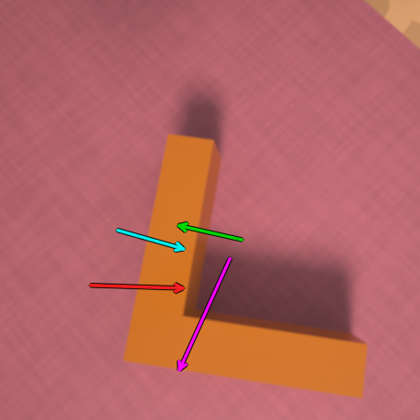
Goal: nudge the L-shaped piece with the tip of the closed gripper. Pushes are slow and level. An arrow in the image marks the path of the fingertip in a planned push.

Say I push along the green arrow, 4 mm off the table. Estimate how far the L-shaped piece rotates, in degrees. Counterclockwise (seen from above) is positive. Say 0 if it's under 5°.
22
